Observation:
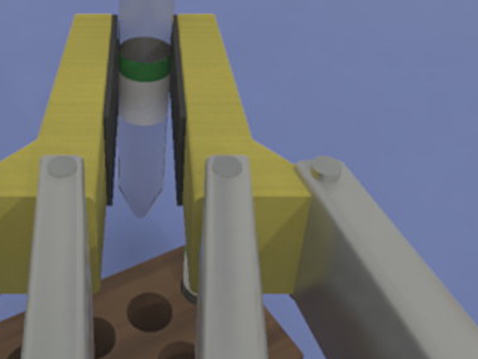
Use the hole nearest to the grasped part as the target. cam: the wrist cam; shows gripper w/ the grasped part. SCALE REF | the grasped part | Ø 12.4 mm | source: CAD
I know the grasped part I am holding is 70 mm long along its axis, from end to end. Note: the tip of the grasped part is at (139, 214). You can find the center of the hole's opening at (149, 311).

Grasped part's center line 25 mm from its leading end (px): (142, 142)
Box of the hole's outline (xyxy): [126, 292, 172, 332]
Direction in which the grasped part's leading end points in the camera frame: [-0.03, 0.86, 0.51]
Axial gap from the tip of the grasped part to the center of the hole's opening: 35.0 mm
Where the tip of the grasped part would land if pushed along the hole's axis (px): (139, 296)
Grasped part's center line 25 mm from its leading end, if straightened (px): (140, 143)
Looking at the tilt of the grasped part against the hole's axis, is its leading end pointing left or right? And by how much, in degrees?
1 degree left
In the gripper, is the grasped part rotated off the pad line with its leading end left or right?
Left
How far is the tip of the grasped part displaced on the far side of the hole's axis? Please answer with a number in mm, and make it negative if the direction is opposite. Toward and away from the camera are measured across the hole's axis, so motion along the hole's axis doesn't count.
5.3
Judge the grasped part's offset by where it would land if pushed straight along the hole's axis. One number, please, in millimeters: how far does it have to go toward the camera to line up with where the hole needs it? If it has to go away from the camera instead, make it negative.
+5.3 mm
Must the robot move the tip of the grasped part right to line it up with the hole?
Yes
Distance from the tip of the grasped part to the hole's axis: 6.2 mm
